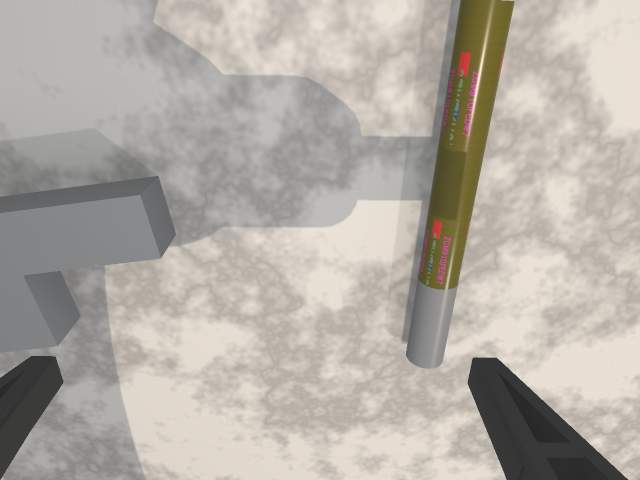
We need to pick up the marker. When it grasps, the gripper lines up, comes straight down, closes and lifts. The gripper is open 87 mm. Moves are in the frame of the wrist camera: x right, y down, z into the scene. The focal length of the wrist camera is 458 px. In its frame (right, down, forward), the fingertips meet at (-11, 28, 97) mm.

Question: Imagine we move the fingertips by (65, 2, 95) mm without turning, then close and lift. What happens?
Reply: It's held firmly, and lifts cleanly.

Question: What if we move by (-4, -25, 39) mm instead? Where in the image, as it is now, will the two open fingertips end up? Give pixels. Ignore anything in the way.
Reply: (122, 246) and (415, 248)

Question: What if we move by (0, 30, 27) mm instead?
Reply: (116, 452) and (437, 452)
